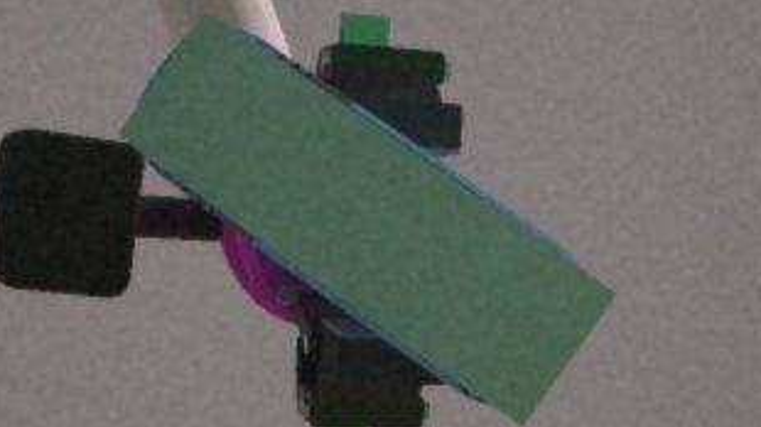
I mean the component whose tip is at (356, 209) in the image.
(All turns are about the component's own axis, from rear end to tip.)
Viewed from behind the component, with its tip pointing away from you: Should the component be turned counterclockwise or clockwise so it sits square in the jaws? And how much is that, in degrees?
32 degrees clockwise
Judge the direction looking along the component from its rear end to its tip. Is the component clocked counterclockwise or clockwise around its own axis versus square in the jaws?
Counterclockwise
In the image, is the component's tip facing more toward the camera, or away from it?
Toward
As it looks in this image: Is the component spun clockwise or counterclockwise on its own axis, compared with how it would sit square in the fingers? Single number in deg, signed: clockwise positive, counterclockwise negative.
32
